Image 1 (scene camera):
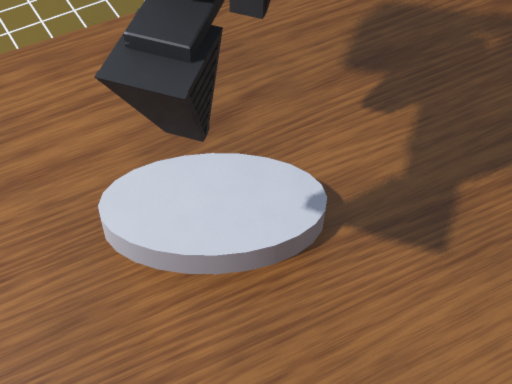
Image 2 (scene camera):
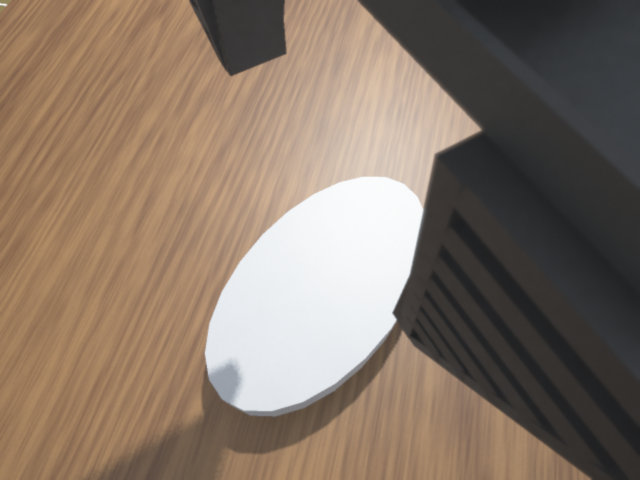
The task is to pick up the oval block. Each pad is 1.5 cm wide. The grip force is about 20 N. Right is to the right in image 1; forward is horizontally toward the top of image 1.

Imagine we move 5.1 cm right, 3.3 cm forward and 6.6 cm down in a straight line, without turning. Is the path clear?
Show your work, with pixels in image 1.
Path of the gripper's tip: [220, 66] to [330, 122]
Height above the table: 9.5 cm to 2.9 cm
Nothing is in the way.
Answer: Yes.
